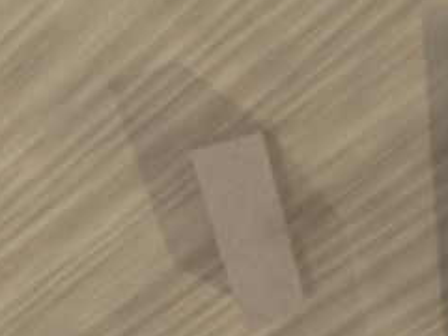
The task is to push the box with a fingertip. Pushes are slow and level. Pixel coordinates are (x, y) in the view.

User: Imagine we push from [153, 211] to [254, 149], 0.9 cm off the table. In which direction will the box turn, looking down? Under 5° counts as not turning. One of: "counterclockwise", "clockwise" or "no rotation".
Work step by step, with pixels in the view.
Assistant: In the view, it goes mostly right.
The center of mass is at [252, 227].
The push's line passes above the center of mass.
Pushing right, above the center of mass, turns it clockwise.
Answer: clockwise
